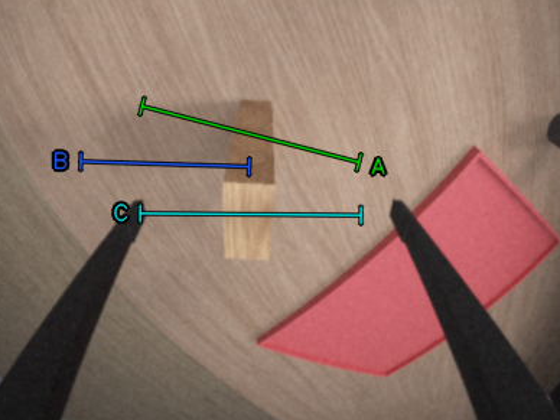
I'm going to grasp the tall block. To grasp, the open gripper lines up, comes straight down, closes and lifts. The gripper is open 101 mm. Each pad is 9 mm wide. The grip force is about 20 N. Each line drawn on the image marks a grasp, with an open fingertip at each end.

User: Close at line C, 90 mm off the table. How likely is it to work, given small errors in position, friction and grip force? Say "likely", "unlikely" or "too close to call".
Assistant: likely
